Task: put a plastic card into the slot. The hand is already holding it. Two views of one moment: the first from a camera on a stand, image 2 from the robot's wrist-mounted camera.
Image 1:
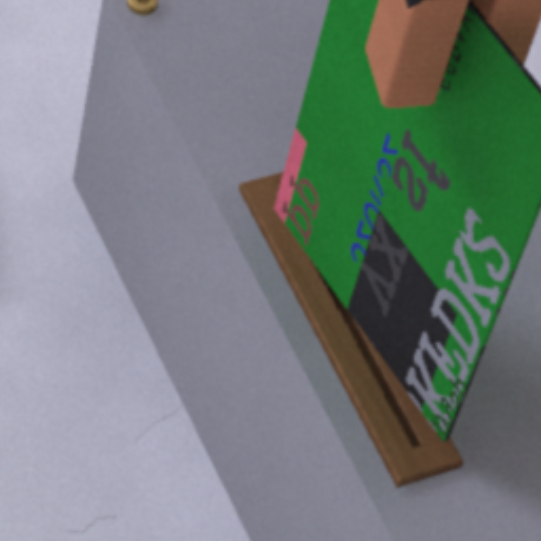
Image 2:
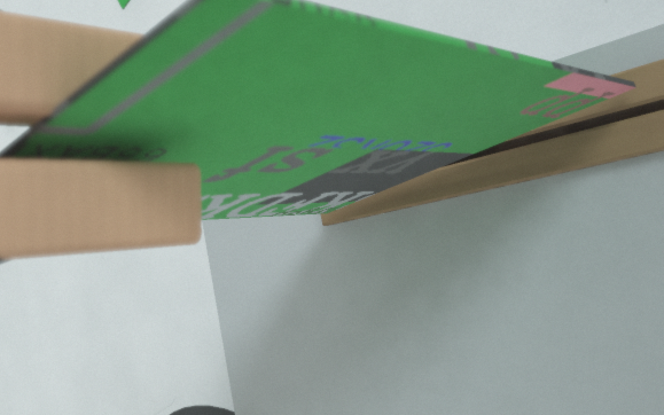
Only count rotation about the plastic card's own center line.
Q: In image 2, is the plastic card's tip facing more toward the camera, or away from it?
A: away
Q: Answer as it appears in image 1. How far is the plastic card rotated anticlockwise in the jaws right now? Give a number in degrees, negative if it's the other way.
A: 20
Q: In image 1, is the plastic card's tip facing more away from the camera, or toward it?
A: away
